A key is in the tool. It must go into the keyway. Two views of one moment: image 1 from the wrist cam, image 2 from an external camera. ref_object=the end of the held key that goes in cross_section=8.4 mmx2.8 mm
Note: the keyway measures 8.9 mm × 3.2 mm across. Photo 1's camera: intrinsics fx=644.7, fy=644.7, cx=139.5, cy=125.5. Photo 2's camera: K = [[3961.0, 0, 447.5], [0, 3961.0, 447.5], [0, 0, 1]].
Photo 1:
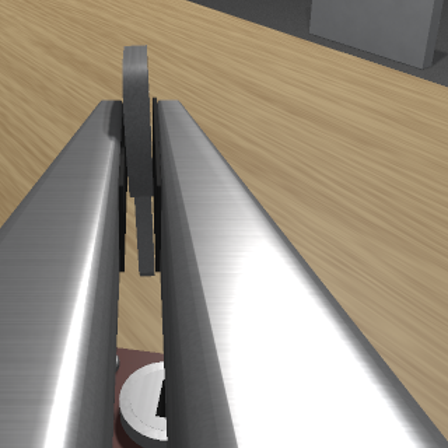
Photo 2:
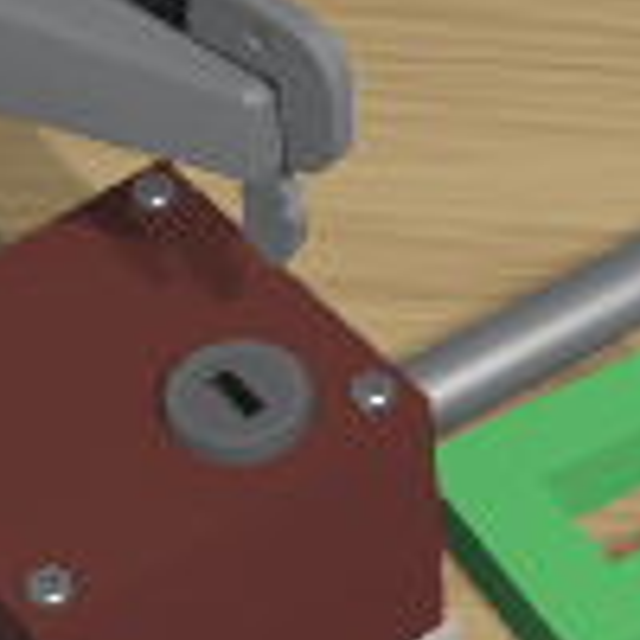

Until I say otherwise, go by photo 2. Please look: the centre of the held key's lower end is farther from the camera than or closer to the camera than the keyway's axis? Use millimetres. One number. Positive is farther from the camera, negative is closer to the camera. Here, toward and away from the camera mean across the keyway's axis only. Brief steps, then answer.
Photo 2: tip at [277, 258], keyway at [237, 393]
Photo 1: tip at [147, 272], keyway at [167, 398]
Let g be the gap along the axis, d the offset away from photo 2's camera, and s the offset to the right in photo 2
s ≈ 6.7 mm
In photo 2 it looks 15.8 mm out along the axis: 0.68 g + 0.73 d - 0.01 s = 15.8
In photo 1 it looks 21.4 mm out along the axis: 0.66 g - 0.56 d + 0.5 s = 21.4
Solving: g = 25.6 mm, d = -2.1 mm
=> -2.1

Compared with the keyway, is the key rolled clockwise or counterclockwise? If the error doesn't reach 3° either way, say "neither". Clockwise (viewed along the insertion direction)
Counterclockwise

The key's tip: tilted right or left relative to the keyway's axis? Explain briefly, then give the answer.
Tip at [277, 258]
30 mm back along its center line: [270, 76]
If it were straight, that would be at [259, 77]
The difference has a component of 10.8 px right
At about 8.59 px/mm, that's 10.8 / 8.59 = 1.3 mm
Its top leans asin(1.3 / 30) = 2° that way, so its tip points left
=> Left

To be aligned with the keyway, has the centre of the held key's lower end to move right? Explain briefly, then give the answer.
Tip at [277, 258], keyway at [237, 393]
Gap along the axis ≈ 25.4 mm
Pushed straight in, it lands at [290, 399]
Its miss has a component of 52.5 px right
Scale that way ≈ 7.88 px/mm
Offset = 52.5 / 7.88 = 6.7 mm
=> No

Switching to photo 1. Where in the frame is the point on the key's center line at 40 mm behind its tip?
[135, 64]

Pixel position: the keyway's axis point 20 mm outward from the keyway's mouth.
[167, 317]

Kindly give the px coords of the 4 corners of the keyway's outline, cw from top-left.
[163, 379], [179, 381], [172, 418], [155, 416]

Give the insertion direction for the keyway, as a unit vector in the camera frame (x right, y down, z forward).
[0.02, 0.90, 0.43]

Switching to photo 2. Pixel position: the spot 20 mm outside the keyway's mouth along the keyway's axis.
[225, 283]

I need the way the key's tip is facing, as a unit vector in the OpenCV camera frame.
[-0.01, 0.67, 0.74]

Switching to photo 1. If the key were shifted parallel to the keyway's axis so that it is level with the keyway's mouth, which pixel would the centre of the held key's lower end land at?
[149, 374]

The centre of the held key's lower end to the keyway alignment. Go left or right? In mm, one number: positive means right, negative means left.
3.5

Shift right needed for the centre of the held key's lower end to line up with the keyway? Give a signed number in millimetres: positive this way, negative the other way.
3.5
